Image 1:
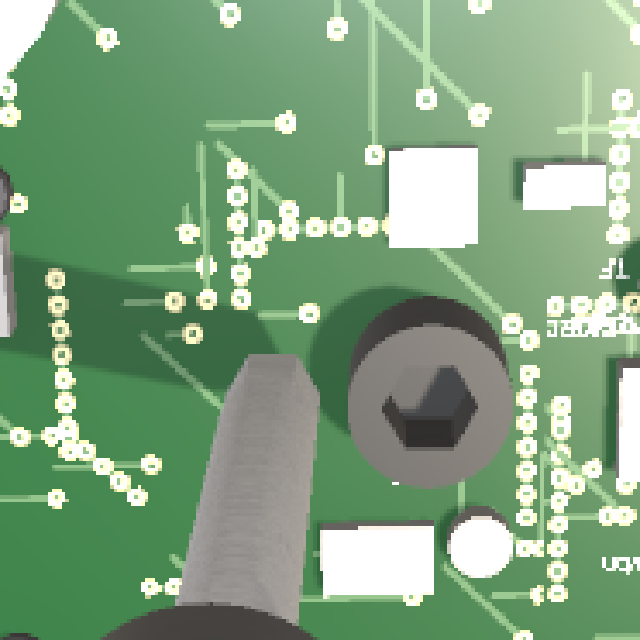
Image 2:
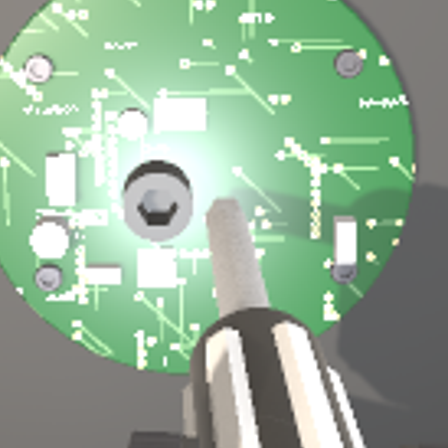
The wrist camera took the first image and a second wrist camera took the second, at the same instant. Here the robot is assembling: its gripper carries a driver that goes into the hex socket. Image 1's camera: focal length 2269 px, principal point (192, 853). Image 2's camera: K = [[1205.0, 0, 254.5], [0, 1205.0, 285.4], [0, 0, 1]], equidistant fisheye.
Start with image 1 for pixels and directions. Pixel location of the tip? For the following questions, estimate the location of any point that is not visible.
(273, 393)
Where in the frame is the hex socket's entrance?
(429, 408)
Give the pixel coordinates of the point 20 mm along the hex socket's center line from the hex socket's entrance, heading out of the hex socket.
(434, 478)
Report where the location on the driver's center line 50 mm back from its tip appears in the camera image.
(239, 594)
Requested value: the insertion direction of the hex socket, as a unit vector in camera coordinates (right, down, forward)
[0.08, -0.45, 0.89]
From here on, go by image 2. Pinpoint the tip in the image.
(225, 214)
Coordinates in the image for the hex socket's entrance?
(157, 207)
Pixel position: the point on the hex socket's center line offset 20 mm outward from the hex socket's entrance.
(158, 237)
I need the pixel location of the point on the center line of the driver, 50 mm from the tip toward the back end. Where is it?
(243, 302)
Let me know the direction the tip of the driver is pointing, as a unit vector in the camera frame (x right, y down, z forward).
[-0.08, -0.34, 0.94]
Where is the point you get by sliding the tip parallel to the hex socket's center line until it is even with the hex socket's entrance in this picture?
(225, 214)
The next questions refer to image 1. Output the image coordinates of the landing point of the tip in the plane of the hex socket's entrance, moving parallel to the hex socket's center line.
(273, 392)
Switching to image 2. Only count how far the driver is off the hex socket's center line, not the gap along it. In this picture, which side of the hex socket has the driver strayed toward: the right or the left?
It has strayed toward the right.
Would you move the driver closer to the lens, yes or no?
Yes
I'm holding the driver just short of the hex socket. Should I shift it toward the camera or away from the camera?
I should shift it toward the camera.
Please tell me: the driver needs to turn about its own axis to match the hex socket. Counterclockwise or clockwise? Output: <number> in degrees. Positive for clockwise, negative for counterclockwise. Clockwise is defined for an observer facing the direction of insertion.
-3
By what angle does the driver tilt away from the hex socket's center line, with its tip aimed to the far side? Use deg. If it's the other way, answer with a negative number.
0
